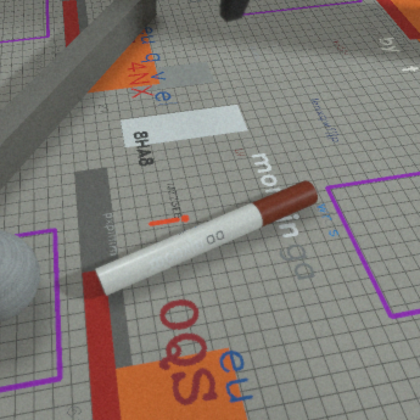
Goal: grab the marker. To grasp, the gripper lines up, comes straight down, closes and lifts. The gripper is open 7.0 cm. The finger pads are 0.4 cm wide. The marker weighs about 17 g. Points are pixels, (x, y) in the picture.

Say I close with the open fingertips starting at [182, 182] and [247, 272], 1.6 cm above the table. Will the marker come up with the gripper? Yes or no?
No
